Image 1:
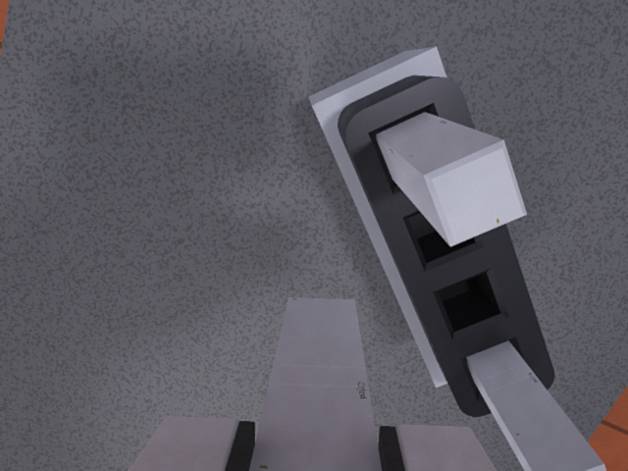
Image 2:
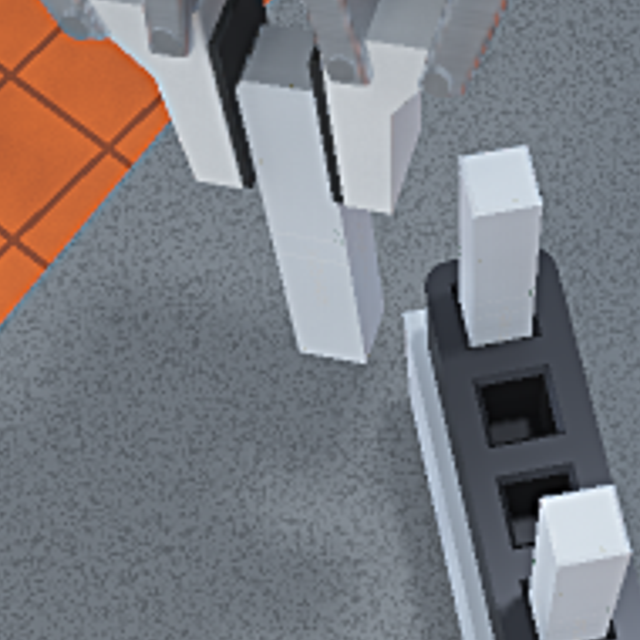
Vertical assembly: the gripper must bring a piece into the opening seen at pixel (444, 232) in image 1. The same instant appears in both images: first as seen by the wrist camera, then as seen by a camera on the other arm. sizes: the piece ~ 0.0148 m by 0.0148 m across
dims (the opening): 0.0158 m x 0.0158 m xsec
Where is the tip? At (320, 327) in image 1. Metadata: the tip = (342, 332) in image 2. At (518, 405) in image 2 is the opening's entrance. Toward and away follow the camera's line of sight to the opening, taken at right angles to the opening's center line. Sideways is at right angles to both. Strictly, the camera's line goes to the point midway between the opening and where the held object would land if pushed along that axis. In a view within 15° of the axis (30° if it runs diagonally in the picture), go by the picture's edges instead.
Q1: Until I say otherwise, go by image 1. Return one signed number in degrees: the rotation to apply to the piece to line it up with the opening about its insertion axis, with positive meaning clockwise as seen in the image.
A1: -25.6
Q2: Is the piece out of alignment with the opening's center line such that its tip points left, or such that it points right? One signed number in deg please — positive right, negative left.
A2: +0.5
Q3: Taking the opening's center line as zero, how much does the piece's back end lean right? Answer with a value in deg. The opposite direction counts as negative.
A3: -0.5
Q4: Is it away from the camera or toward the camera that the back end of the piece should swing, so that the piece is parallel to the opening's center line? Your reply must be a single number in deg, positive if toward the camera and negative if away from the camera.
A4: -7.4
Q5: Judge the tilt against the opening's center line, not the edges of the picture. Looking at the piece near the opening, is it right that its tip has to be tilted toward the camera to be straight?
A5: Yes
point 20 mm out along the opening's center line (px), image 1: (467, 258)
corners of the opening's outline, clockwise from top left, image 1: (409, 220), (461, 197), (477, 244), (427, 265)
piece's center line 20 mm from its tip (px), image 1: (319, 372)
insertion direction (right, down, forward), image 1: [-0.04, -0.34, 0.94]
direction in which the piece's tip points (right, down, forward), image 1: [0.03, -0.23, 0.97]
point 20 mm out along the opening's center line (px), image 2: (522, 362)
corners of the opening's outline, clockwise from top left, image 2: (480, 382), (543, 370), (558, 428), (493, 441)
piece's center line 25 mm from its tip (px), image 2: (327, 251)
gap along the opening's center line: 35 mm
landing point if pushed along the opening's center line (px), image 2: (356, 411)
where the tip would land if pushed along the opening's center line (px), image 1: (315, 266)
